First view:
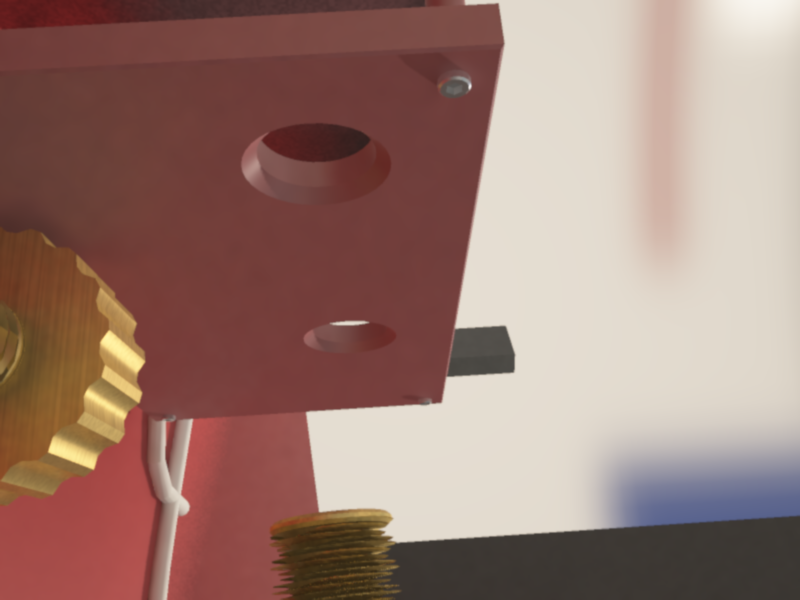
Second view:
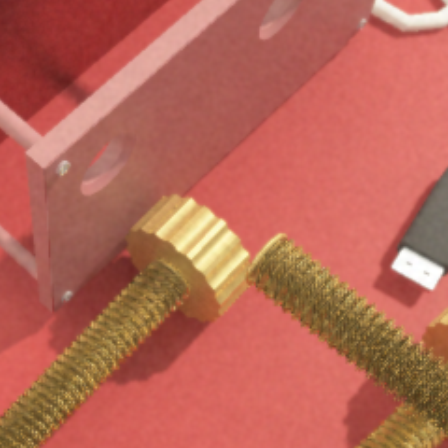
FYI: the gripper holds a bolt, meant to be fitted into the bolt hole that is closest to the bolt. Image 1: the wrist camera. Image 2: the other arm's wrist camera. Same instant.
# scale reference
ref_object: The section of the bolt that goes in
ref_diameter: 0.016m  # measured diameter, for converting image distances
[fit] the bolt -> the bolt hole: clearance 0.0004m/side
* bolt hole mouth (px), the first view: [317, 167]
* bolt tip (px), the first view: [330, 518]
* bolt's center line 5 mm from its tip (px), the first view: [334, 560]
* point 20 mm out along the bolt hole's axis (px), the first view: [320, 299]
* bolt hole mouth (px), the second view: [108, 163]
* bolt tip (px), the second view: [263, 256]
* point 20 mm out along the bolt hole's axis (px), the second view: [164, 210]
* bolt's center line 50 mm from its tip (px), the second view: [424, 384]
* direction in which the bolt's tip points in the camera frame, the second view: [-0.71, -0.64, 0.29]
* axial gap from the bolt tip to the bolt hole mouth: 47 mm
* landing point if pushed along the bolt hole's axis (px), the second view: [130, 144]
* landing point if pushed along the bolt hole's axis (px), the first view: [321, 196]
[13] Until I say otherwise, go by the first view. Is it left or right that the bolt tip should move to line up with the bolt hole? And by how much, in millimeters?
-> left, 1 mm
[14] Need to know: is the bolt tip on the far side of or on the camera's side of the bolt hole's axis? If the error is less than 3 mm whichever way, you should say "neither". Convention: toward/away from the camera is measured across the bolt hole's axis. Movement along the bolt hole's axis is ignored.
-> far side
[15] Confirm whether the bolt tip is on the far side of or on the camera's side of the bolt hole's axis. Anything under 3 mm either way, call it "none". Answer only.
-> far side
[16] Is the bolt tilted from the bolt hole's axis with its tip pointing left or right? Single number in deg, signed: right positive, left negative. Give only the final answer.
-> -3
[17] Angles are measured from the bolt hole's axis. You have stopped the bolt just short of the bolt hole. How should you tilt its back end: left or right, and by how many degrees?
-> Left, 3°
